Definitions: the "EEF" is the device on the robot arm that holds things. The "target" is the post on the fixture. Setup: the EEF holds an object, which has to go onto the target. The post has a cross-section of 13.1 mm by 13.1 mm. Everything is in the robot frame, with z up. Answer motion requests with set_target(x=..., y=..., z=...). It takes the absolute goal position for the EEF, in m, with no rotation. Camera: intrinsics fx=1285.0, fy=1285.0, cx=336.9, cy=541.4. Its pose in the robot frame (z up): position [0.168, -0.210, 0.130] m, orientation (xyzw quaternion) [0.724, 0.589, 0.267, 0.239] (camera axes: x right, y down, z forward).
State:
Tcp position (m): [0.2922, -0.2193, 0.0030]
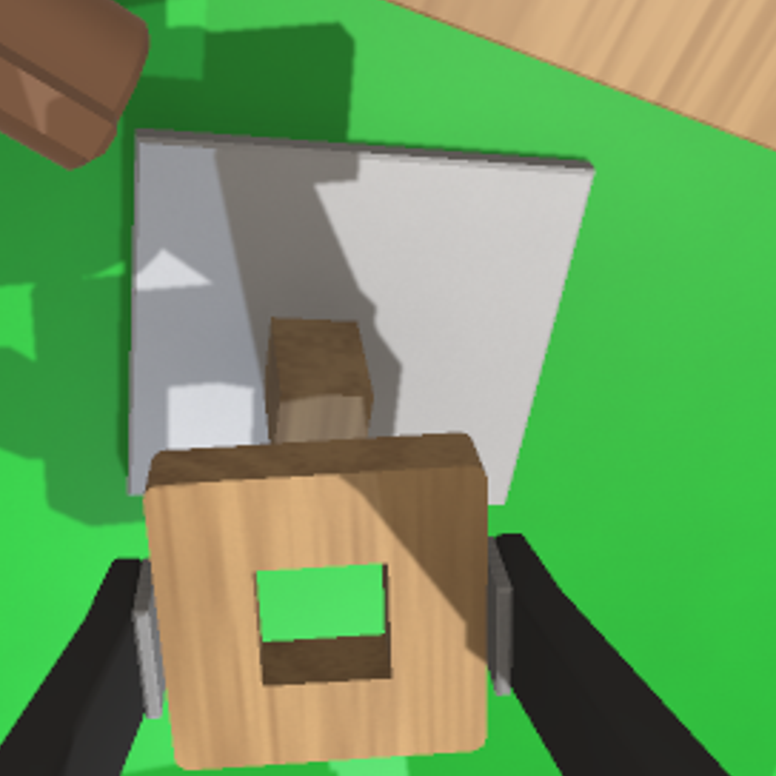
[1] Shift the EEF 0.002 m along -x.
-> set_target(x=0.2902, y=-0.2193, z=0.0030)
